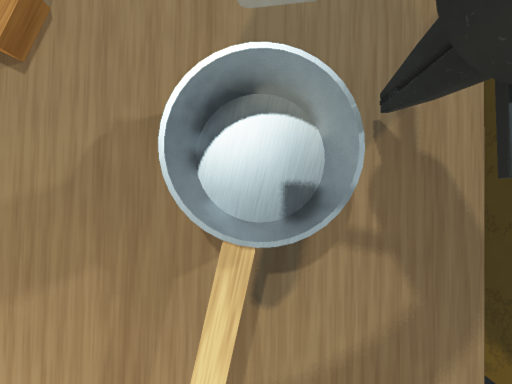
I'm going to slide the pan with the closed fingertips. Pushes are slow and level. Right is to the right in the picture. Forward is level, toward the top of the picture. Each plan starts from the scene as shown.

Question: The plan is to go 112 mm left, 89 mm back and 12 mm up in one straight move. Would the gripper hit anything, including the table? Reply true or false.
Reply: true

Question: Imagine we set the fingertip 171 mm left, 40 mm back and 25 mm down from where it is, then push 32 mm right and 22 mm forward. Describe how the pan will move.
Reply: It slides, and turns clockwise by about 15° (seen from above).

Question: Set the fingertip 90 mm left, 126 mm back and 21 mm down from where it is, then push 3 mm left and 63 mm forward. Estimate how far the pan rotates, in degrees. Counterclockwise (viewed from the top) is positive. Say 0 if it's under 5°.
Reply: 0

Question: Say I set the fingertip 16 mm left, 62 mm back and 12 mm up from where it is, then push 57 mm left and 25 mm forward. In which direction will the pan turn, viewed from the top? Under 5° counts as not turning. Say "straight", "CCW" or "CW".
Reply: CCW

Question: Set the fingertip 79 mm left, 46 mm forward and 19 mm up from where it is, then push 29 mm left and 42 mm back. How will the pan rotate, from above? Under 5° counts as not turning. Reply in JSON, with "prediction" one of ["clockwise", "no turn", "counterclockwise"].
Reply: {"prediction": "counterclockwise"}

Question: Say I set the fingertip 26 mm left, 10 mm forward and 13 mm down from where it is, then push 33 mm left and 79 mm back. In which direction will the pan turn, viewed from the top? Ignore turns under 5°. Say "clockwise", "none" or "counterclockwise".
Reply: clockwise

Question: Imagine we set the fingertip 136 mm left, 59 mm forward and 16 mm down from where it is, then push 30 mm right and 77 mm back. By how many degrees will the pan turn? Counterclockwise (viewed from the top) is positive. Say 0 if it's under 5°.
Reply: 0

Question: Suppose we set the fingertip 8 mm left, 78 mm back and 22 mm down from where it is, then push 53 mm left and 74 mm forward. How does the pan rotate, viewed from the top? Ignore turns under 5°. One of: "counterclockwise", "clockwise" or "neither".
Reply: counterclockwise
